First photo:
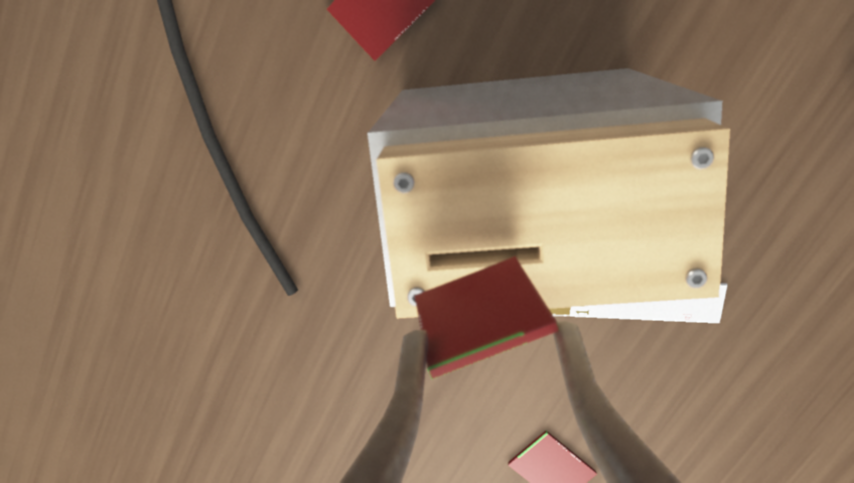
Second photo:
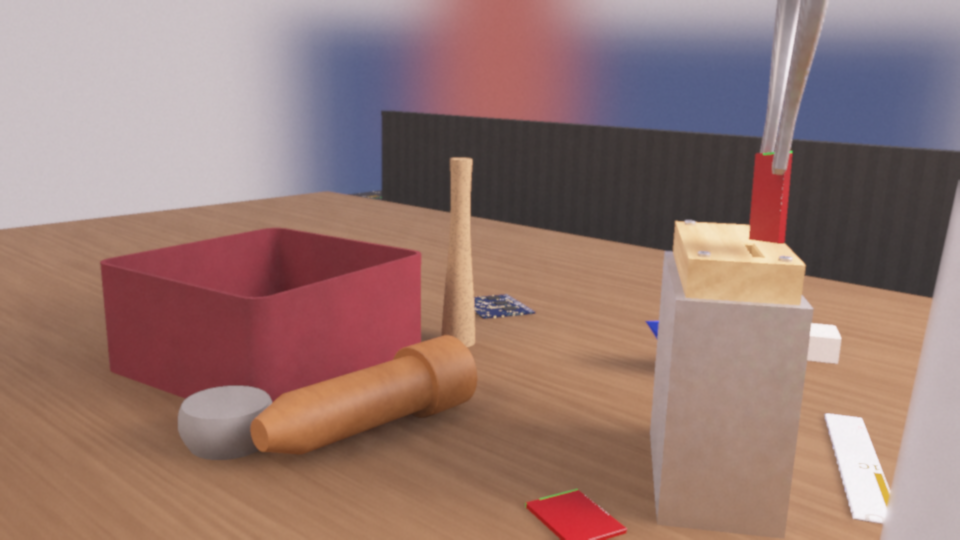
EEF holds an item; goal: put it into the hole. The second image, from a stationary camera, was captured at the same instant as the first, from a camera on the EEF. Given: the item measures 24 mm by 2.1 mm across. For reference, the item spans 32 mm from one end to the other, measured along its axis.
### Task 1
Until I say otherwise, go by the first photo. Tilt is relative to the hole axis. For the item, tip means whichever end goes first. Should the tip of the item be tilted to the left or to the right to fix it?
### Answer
The tip should be tilted to the right.
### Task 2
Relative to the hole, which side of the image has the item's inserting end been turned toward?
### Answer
Left
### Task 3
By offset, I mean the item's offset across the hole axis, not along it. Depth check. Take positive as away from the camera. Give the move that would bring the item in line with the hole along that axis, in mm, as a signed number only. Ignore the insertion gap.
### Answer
-3.4
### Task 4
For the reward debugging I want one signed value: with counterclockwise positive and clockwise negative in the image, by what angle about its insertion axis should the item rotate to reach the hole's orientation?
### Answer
-15°
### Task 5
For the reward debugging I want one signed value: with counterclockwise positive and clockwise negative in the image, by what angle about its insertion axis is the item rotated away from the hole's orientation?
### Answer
15°
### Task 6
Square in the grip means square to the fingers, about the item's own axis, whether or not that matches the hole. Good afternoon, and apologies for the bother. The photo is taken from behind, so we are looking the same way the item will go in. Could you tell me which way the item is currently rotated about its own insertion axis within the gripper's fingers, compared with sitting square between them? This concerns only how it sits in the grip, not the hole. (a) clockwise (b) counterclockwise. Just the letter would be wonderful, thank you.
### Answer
b
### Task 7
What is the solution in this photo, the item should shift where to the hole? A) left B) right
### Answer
B
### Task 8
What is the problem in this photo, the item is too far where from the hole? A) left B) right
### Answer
A
